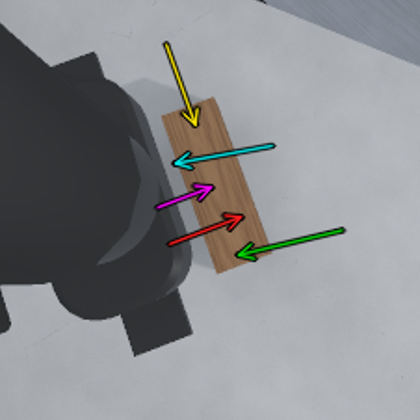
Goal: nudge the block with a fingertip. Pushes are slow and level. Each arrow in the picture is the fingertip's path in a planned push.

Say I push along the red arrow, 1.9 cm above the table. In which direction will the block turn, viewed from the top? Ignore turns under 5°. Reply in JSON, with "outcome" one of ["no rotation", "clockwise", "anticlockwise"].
{"outcome": "anticlockwise"}
